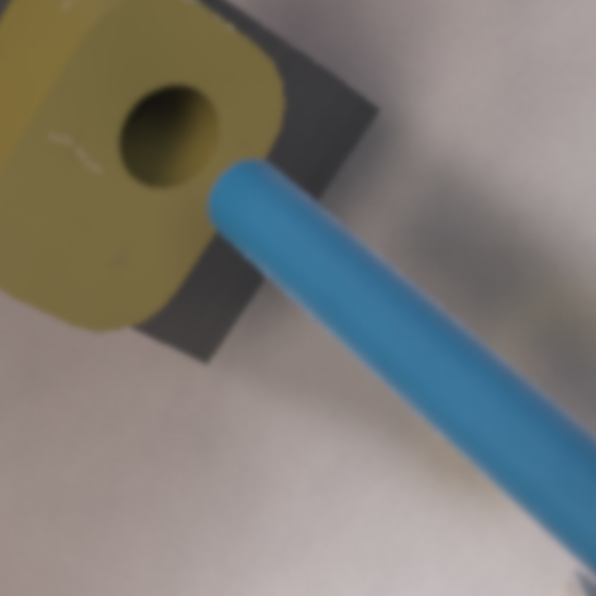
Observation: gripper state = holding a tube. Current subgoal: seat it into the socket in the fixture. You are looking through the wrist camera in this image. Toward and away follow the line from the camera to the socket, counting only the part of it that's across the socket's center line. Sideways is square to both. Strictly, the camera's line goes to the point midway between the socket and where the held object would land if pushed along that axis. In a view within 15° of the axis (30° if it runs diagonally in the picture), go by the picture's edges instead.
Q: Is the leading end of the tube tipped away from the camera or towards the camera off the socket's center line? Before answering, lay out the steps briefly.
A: If it were straight, the tube would be seen about 37° from end-on
It's seen about 40° from end-on
Its tail end leans 40 - 37 = 3° away from the camera, so its leading end points towards the camera
Answer: towards

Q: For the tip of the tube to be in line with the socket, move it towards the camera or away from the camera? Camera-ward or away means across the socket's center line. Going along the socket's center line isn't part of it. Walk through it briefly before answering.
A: Leading end at (245, 198), socket at (169, 137)
Gap along the axis ≈ 10.2 mm
Pushed straight in, it lands at (205, 161)
Its miss has a component of 42.6 px away from the camera
Scale that way ≈ 7.55 px/mm
Offset = 42.6 / 7.55 = 5.6 mm
Answer: towards
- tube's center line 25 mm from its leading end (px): (367, 306)
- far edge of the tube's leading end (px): (269, 220)
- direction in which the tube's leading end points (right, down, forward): [-0.54, -0.55, 0.64]
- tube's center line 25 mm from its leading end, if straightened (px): (357, 302)
